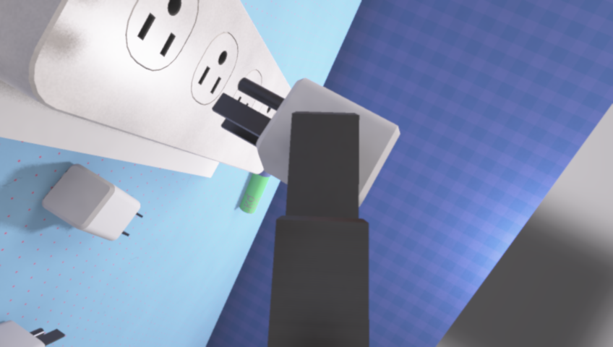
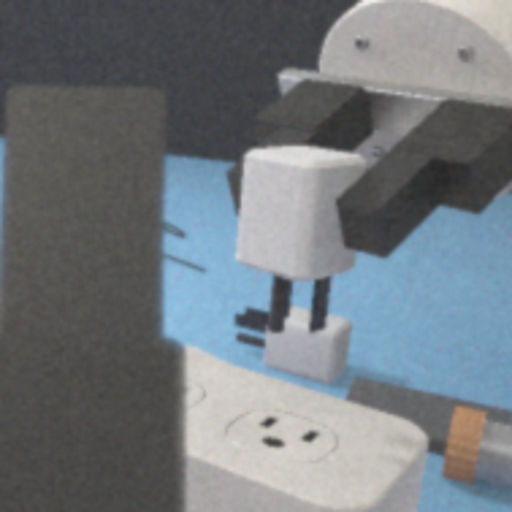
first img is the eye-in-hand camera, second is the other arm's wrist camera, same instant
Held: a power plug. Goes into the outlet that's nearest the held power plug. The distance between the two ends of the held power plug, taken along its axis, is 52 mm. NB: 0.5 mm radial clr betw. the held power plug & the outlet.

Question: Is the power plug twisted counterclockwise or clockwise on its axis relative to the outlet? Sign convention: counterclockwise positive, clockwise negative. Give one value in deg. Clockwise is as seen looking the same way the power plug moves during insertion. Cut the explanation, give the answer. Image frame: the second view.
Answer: -13
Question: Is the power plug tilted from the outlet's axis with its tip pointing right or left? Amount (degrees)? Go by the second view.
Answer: Right, 1°
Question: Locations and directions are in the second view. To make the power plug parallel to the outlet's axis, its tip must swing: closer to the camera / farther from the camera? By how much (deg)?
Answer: Farther, 1°
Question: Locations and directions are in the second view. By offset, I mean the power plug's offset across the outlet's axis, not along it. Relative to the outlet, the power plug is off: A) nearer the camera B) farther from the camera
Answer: B
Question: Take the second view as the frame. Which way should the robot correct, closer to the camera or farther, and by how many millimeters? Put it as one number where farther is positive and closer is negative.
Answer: -12 mm
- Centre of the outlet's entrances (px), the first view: x=165, y=21
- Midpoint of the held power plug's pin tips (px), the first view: x=230, y=97
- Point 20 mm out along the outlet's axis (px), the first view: x=218, y=48
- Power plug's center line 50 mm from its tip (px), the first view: x=370, y=174
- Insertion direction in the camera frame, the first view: [-0.87, -0.47, 0.16]
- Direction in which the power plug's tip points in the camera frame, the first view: [-0.86, -0.49, 0.13]
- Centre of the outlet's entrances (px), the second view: x=282, y=435
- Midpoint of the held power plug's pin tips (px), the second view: x=288, y=327
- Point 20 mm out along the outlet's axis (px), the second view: x=290, y=370
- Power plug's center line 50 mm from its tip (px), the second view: x=305, y=158
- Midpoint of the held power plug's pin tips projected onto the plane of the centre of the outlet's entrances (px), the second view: x=276, y=415
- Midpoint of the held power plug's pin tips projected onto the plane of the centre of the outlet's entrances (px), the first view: x=159, y=60
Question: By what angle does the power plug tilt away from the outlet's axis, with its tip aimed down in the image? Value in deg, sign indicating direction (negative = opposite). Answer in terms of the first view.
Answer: -1
